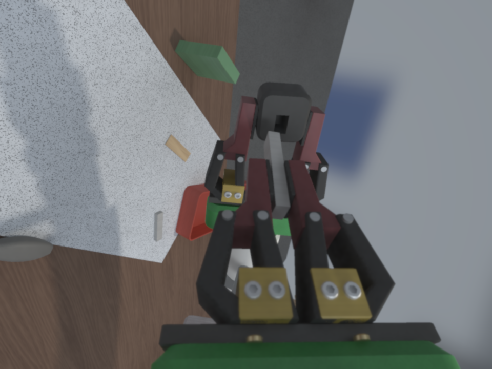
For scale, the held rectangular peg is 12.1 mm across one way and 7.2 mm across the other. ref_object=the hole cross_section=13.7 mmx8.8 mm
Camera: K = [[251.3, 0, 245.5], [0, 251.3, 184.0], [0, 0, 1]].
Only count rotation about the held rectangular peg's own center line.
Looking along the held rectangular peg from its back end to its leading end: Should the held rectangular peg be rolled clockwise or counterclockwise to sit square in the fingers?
Counterclockwise

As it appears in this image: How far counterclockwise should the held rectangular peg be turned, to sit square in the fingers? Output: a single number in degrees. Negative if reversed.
7
